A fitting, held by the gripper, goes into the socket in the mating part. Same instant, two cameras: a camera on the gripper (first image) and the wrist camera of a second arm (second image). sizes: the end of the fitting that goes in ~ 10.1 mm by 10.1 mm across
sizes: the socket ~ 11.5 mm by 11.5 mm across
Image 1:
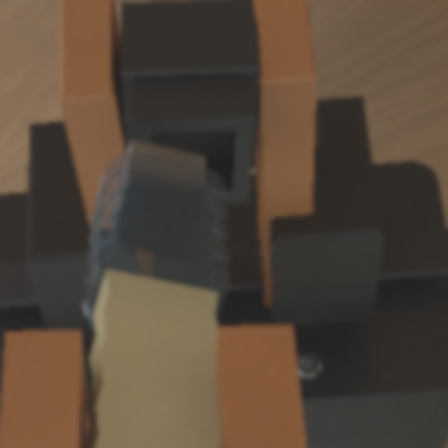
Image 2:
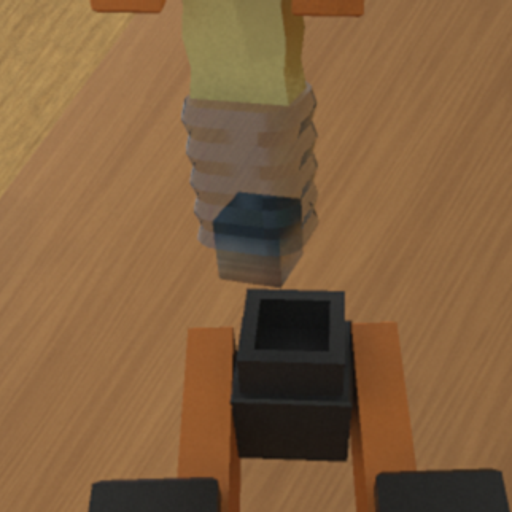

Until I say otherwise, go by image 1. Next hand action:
Tilt the fitting's back end 10 degrees farther from the camera, pivoting on its leading end. Turn it 16 degrees counterclockwise, as seen from its back end. Move the fitting 4.8 mm right and 4.7 mm farther from the camera. Then slide it straight in.
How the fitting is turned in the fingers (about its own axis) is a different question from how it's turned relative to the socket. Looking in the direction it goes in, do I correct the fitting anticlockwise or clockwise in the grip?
anticlockwise
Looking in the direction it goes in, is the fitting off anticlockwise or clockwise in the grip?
clockwise
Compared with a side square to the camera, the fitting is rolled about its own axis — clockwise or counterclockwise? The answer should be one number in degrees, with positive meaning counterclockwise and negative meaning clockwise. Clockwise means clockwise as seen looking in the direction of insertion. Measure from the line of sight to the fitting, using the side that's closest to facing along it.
-13
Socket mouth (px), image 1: x=193, y=162
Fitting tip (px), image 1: x=158, y=177
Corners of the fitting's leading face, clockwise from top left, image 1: x=132, y=139, x=202, y=155, x=184, y=212, x=116, y=198
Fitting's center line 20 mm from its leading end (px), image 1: x=156, y=272
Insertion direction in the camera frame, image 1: [-0.03, -0.82, 0.57]
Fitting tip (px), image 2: x=262, y=268
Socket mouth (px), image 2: x=293, y=324
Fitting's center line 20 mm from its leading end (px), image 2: x=252, y=138
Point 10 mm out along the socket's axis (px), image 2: x=292, y=275
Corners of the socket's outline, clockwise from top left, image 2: x=260, y=298, x=330, y=300, x=329, y=351, x=253, y=349
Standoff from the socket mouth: 7.4 mm
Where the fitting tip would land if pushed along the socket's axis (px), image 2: x=264, y=303
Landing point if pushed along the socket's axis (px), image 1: x=157, y=139
